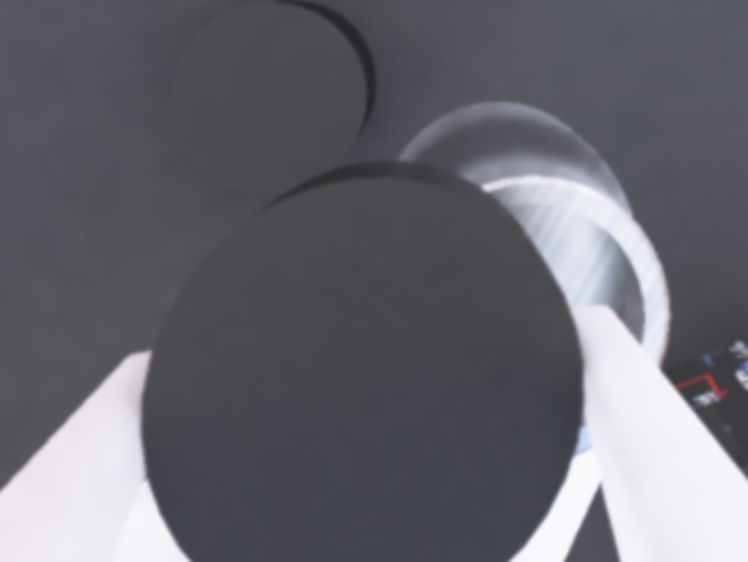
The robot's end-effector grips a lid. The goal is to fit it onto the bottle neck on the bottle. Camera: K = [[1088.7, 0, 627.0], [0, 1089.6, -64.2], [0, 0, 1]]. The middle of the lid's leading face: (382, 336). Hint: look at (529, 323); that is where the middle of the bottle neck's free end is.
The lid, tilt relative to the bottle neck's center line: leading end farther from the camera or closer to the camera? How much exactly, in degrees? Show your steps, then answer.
If it were straight, the lid would be seen about 16° from end-on
It's seen about 12° from end-on
Its rear end leans 16 - 12 = 4° closer to the camera, so its leading end points farther from the camera
Answer: 4 degrees farther
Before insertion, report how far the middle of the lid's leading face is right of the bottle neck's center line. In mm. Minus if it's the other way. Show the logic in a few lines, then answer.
Leading end at (382, 336), bottle neck at (529, 323)
Gap along the axis ≈ 1.5 mm
Pushed straight on, it lands at (383, 332)
Its miss has a component of 146.7 px left
Scale that way ≈ 8.52 px/mm
Offset = 146.7 / 8.52 = 17.2 mm
Answer: -17.2
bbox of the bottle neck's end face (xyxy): [389, 184, 663, 465]
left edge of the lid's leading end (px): (200, 362)
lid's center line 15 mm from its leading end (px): (376, 368)
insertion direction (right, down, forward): [-0.18, 0.07, 0.98]
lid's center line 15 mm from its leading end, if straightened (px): (376, 379)
